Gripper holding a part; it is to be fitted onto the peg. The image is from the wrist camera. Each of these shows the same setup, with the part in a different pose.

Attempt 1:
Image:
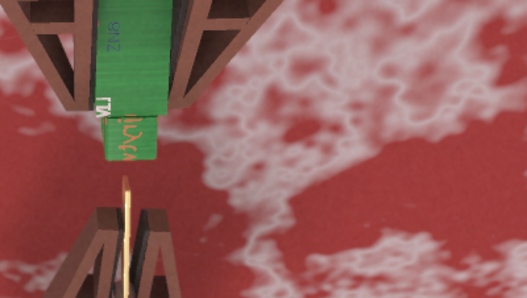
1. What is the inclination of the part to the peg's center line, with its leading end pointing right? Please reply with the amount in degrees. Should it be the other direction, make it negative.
0
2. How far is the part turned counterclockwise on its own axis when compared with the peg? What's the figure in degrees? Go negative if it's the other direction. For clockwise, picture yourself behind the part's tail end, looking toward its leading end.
0
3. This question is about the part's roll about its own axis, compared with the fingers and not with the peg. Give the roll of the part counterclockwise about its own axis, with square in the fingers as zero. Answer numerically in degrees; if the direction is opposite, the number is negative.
0
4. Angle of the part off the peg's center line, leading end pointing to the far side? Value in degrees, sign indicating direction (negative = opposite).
0
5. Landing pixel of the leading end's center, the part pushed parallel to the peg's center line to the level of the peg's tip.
[126, 182]

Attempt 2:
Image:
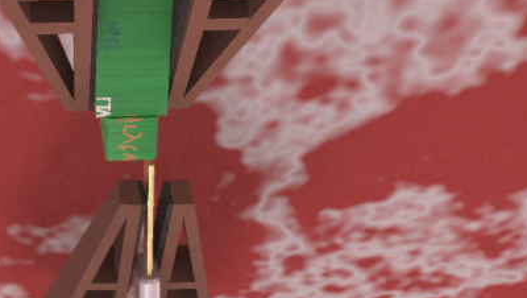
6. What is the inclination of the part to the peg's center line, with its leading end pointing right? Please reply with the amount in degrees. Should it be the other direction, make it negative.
-1
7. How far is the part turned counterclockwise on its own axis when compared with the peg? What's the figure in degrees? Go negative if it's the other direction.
-1
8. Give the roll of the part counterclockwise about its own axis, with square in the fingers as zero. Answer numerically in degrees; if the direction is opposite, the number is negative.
0
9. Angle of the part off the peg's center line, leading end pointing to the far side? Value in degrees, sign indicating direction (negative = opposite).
-5
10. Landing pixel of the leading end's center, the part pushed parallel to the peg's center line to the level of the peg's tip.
[127, 153]

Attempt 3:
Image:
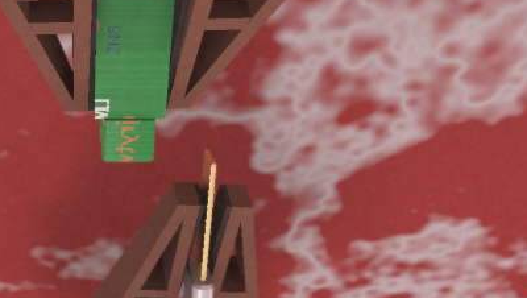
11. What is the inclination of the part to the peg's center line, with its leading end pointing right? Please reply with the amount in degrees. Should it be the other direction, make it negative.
-1
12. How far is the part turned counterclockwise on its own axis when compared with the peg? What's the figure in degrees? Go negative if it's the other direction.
-1
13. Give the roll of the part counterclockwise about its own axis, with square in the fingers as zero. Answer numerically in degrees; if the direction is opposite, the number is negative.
-1
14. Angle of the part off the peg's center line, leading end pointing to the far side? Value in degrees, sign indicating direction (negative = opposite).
2
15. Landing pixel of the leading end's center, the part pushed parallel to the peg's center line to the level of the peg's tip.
[124, 151]

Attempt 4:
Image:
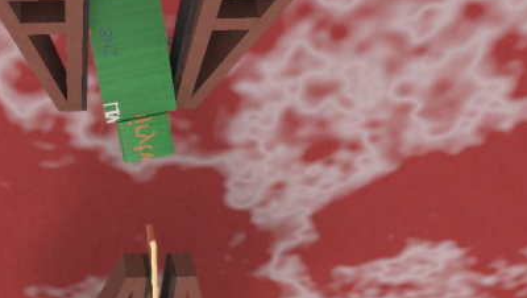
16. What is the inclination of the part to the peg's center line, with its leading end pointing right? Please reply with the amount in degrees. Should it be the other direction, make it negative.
7
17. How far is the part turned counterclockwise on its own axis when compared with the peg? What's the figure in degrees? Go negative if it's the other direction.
0
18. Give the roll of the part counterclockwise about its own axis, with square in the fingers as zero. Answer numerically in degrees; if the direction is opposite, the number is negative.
0
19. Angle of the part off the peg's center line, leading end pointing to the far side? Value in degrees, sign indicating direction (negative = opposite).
1
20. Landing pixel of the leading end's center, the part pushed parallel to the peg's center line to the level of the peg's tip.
[147, 228]

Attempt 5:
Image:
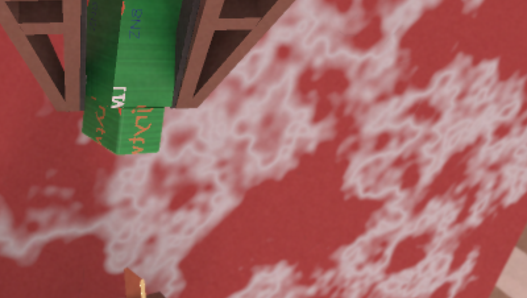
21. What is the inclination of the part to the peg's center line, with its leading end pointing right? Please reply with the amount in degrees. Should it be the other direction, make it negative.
-11
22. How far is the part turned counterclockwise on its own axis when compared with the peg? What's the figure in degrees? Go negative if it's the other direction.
-1
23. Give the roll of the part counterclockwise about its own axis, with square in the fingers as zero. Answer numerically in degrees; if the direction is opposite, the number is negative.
25
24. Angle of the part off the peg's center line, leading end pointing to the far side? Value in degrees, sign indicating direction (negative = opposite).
-2
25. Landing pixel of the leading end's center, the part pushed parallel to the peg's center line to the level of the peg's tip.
[129, 269]

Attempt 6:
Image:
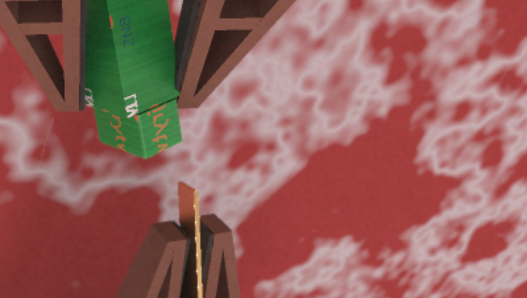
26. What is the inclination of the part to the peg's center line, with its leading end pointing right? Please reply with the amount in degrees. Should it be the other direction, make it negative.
6
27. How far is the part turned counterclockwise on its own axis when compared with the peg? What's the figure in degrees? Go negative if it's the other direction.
12
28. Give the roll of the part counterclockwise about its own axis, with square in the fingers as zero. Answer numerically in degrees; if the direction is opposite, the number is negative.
32
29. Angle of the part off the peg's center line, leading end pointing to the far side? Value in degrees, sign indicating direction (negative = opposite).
6
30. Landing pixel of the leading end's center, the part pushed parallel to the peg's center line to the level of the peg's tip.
[143, 188]

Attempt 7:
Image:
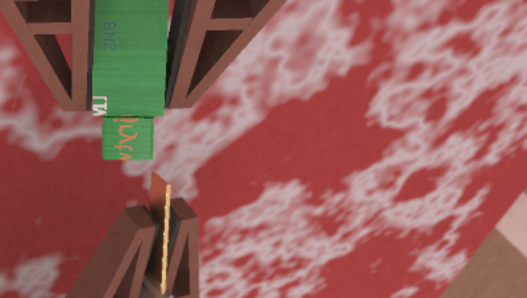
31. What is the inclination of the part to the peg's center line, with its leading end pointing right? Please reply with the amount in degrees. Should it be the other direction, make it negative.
0
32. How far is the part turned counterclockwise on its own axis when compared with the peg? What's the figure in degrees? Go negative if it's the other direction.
-28
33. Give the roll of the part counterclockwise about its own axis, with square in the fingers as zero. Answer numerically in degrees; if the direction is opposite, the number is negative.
-6
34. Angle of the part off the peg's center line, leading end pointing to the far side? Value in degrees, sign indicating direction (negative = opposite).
0
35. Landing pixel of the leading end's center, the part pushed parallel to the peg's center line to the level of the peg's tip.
[126, 186]

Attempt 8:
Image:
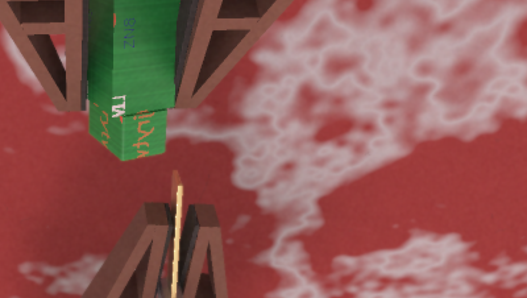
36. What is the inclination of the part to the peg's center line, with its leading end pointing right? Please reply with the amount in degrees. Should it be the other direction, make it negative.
0
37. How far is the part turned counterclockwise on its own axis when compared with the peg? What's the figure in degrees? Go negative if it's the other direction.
22
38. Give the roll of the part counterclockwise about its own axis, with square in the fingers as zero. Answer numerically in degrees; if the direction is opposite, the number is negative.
22
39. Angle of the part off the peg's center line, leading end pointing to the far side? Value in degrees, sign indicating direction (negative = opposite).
-3
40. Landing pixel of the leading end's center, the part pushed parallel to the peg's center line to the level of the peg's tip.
[125, 177]
